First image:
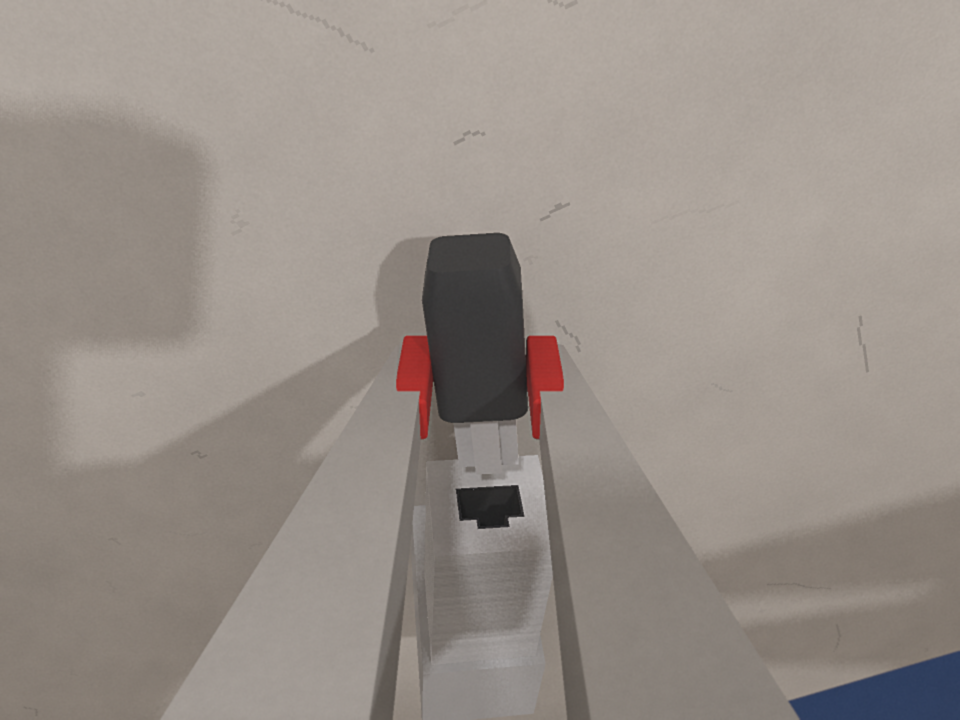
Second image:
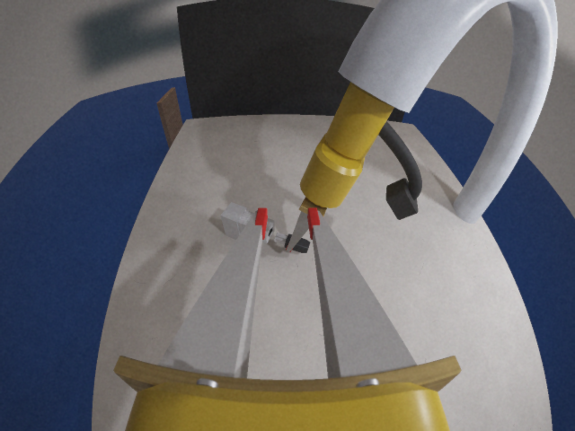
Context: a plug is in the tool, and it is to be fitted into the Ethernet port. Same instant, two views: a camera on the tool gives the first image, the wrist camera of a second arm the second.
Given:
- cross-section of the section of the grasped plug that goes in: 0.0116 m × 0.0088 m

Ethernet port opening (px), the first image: [489, 502]
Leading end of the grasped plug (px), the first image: [488, 454]
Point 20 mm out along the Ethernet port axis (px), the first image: [496, 435]
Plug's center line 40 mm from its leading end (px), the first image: [472, 284]
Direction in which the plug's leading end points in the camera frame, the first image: [0.08, 0.79, 0.61]
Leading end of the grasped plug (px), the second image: [275, 236]
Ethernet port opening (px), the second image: [270, 232]
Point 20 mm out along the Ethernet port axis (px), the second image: [284, 237]
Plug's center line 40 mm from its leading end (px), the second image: [304, 246]
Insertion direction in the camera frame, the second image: [-0.91, -0.33, 0.25]
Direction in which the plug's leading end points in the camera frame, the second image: [-0.95, -0.31, 0.10]
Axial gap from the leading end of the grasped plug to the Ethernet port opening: 8 mm
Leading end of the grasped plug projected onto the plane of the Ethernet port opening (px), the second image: [270, 234]
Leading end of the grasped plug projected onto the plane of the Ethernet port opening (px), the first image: [486, 479]
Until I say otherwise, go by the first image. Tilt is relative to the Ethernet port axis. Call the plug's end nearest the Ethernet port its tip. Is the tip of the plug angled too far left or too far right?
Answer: Too far right
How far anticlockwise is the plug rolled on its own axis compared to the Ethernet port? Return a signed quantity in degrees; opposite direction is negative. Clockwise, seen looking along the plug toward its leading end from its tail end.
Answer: -7
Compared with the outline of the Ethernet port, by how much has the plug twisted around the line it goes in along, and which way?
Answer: Clockwise, 7°.
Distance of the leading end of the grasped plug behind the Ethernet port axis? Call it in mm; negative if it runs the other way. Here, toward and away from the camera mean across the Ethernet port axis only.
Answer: 6
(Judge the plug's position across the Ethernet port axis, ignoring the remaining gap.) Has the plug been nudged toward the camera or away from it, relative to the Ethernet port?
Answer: Away from it
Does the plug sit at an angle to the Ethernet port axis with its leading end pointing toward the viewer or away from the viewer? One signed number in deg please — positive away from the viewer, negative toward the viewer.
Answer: -4
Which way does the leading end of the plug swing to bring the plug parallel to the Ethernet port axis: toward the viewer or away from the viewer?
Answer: Away
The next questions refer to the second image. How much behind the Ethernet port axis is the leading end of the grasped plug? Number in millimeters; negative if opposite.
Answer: 5
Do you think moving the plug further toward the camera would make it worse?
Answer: No
